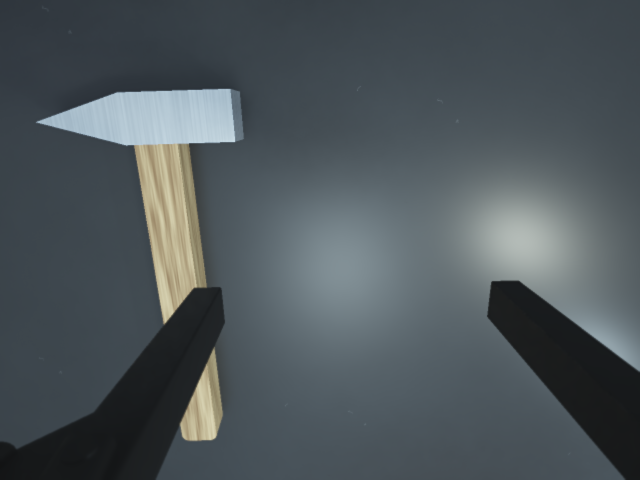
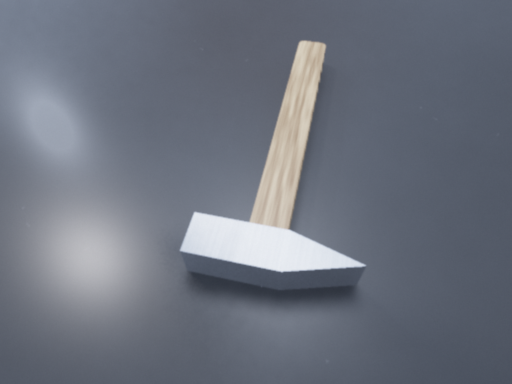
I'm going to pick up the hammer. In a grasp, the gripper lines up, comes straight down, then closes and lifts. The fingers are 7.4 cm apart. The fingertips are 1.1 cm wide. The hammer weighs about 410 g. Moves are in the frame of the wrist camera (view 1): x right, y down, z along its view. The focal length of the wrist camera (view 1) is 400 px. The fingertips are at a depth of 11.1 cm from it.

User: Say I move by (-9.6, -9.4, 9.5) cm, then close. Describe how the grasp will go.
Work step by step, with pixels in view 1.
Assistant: Open fingertips: (81, 93) and (225, 90)
Their height above the table: 1.0 cm
Way in: a finger hits the hammer at (219, 100).
Answer: A finger hits the hammer on the way in.
